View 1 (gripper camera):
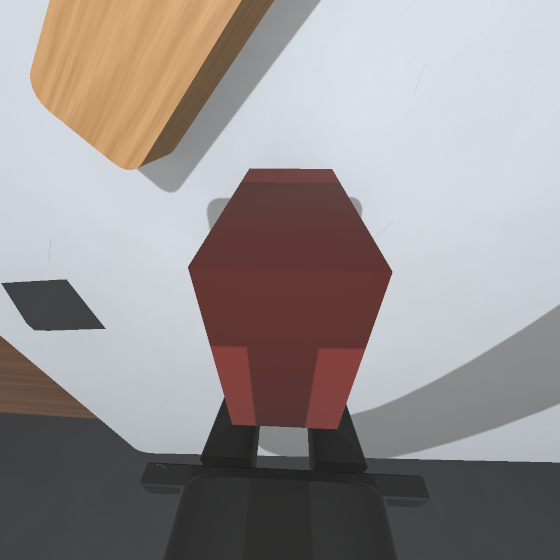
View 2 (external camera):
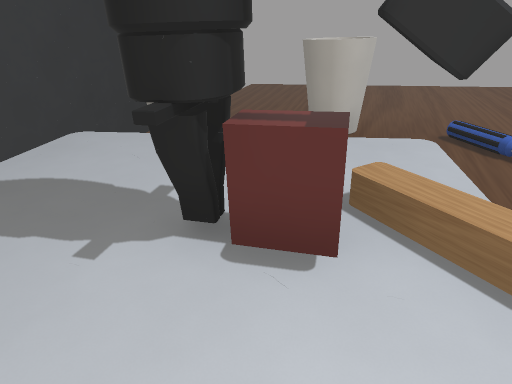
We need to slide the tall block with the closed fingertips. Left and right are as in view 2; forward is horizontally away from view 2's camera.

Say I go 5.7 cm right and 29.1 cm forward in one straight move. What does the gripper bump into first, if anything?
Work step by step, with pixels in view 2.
Path of the gripper's tip: [204, 214] to [274, 109]
Height above the table: 0.7 cm to 0.7 cm
After 11.7 cm, a finger hits the plastic pyramid at [247, 149].
Answer: The plastic pyramid
